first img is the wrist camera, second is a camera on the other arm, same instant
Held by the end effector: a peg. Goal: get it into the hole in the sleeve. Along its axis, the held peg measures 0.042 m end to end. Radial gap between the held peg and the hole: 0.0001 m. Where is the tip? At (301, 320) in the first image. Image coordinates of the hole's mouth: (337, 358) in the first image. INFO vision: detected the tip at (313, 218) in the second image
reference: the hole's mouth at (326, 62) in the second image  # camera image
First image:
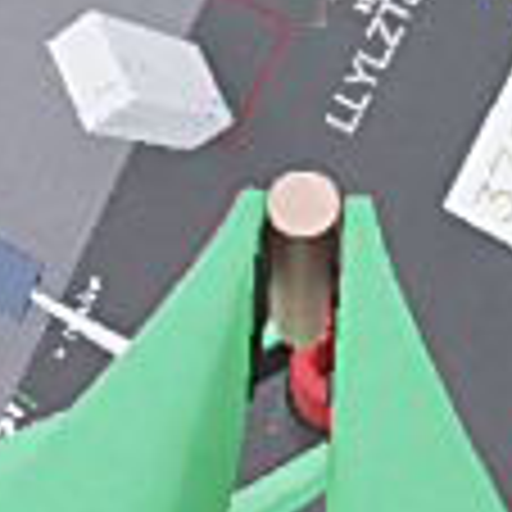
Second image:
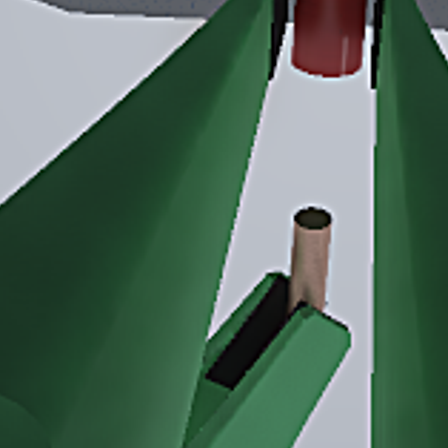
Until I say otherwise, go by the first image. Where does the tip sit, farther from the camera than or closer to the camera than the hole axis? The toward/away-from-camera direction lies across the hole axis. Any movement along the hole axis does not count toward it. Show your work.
The first image: tip at (301, 320), hole at (337, 358)
The second image: tip at (313, 218), hole at (326, 62)
Let g be the gap along the axis, d the offset away from the first image's camera, and s the offset to the right in the first image
s ≈ -6.2 mm
In the first image it looks 4.9 mm out along the axis: 0.29 g + 0.96 d + 0.05 s = 4.9
In the second image it looks 32.6 mm out along the axis: 0.92 g - 0.22 d - 0.32 s = 32.6
Solving: g = 32.2 mm, d = -4.3 mm
Answer: closer
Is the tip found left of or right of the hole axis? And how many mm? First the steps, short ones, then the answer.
Tip at (301, 320), hole at (337, 358)
Gap along the axis ≈ 32.2 mm
Pushed straight in, it lands at (299, 381)
Its miss has a component of 36.4 px left
Scale that way ≈ 5.9 px/mm
Offset = 36.4 / 5.9 = 6.2 mm
Answer: left, 6.2 mm
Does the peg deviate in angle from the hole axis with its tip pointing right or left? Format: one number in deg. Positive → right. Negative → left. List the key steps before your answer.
Tip at (301, 320)
30 mm back along its center line: (302, 243)
If it were straight, that would be at (303, 242)
The difference has a component of 0.8 px left
At about 8.05 px/mm, that's 0.8 / 8.05 = 0.1 mm
Its back end leans asin(0.1 / 30) = 0° that way
Answer: 0
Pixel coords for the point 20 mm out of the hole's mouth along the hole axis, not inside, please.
(342, 321)
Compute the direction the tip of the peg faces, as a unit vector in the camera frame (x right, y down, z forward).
[-0.02, 0.46, 0.89]
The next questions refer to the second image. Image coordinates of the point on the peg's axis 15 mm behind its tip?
(308, 280)
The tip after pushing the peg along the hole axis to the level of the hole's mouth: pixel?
(324, 76)
